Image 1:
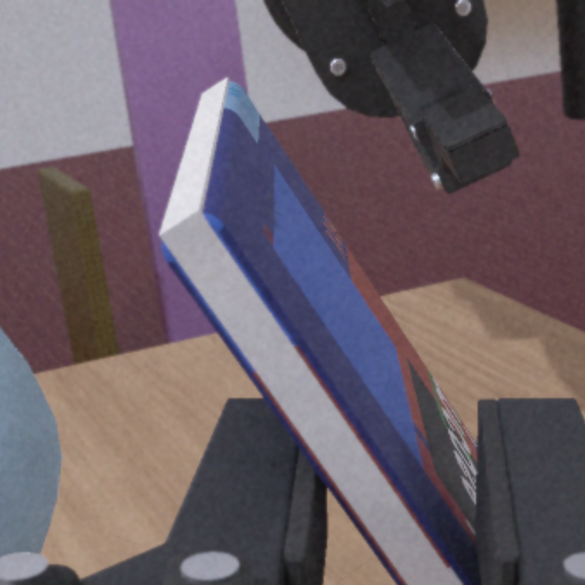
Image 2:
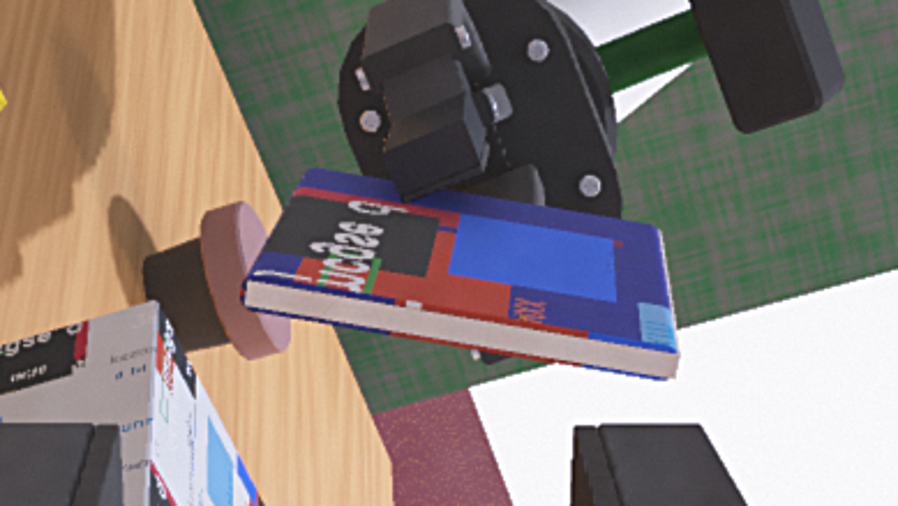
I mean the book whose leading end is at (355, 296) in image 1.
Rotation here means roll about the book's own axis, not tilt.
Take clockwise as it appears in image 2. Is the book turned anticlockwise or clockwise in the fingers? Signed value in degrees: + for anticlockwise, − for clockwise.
-32
